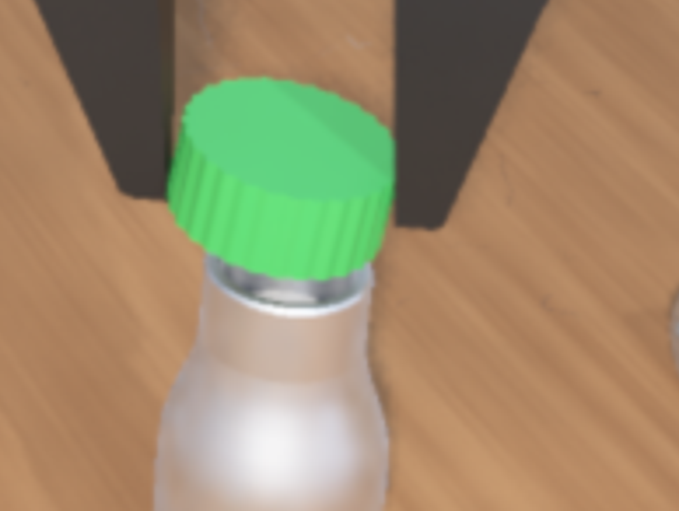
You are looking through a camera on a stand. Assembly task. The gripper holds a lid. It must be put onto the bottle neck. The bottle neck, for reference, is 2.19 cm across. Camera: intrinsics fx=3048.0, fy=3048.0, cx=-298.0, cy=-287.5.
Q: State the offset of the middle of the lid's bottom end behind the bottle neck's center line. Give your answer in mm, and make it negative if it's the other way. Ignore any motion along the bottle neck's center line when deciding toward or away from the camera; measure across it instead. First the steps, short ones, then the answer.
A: Bottom at (273, 214), bottle neck at (288, 263)
Gap along the axis ≈ 6.9 mm
Pushed straight on, it lands at (270, 259)
Its miss has a component of 2.0 px away from the viewer
Scale that way ≈ 4.25 px/mm
Offset = 2.0 / 4.25 = 0.5 mm
So: 0.5
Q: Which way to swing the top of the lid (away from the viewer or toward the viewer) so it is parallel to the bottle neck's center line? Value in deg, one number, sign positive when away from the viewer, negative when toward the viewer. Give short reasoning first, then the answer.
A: If it were straight, the lid would be seen about 57° from end-on
It's seen about 57° from end-on
Its top leans 57 - 57 = 0°
So: 0
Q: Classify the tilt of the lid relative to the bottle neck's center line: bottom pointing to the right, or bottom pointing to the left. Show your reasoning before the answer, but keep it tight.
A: Bottom at (273, 214)
10 mm back along its center line: (288, 151)
If it were straight, that would be at (279, 149)
The difference has a component of 9.8 px to the right
At about 7.89 px/mm, that's 9.8 / 7.89 = 1.2 mm
Its top leans asin(1.2 / 10) = 7° that way, so its bottom points to the left
So: left
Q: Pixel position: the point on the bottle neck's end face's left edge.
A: (207, 254)
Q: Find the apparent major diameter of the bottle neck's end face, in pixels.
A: 163
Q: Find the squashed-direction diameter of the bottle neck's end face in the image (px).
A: 89
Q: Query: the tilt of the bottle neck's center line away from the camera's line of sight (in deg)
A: 57
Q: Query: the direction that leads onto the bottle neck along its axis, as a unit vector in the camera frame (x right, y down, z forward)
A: [0.01, 0.91, 0.40]
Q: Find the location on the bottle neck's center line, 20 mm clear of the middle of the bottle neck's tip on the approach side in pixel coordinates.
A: (299, 132)
